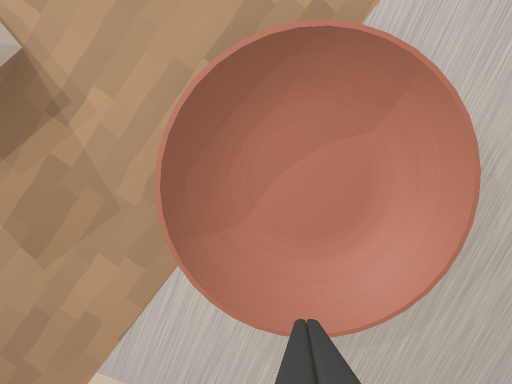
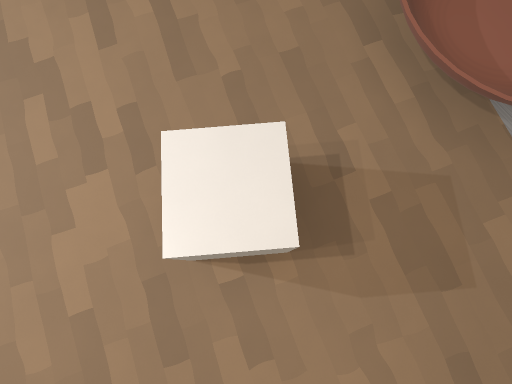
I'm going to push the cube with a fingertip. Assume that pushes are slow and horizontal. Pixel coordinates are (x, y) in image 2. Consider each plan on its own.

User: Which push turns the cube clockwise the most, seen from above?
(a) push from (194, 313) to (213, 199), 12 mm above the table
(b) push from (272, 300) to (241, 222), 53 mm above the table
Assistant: (a)

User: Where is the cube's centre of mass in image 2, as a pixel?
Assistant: (232, 199)

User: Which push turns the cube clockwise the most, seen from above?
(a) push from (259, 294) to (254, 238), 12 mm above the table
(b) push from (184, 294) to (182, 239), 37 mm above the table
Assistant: (b)
